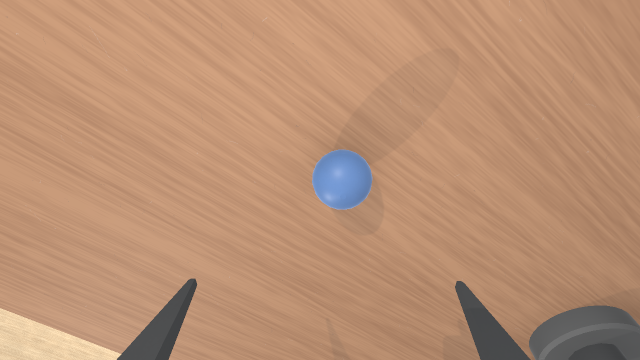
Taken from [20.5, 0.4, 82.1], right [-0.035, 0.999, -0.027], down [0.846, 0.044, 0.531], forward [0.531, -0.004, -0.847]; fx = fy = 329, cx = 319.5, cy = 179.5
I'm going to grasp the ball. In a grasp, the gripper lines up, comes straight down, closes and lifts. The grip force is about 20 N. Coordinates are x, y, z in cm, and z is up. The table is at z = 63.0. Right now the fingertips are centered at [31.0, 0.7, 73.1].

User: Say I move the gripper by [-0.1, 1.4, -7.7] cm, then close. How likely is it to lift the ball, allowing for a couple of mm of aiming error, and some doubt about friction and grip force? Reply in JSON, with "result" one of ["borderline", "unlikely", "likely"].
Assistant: {"result": "borderline"}
